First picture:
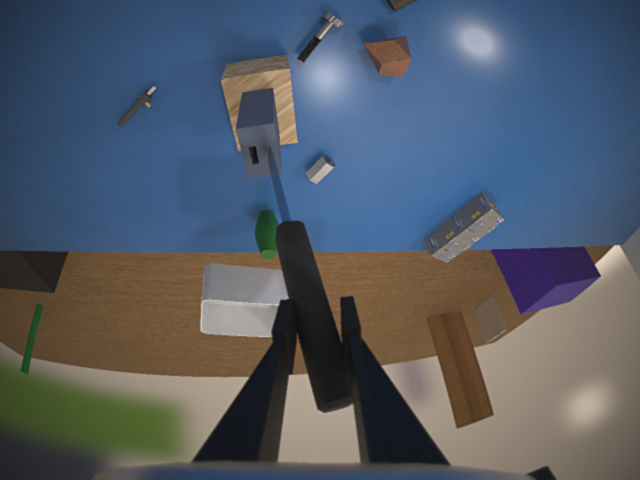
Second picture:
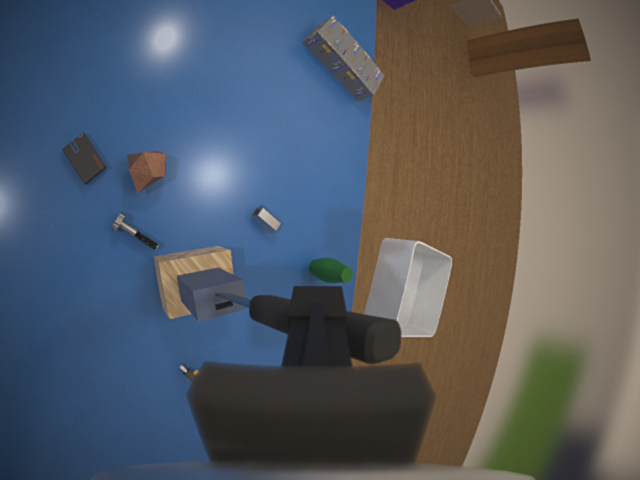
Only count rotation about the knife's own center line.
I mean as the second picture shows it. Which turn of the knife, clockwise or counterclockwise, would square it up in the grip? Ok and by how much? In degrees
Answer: counterclockwise, 13 degrees
